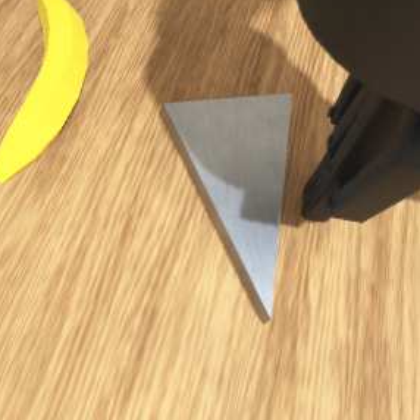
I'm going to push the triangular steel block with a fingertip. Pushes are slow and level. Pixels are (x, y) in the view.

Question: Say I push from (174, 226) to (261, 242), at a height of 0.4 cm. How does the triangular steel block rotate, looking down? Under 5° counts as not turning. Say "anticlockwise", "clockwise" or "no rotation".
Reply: anticlockwise
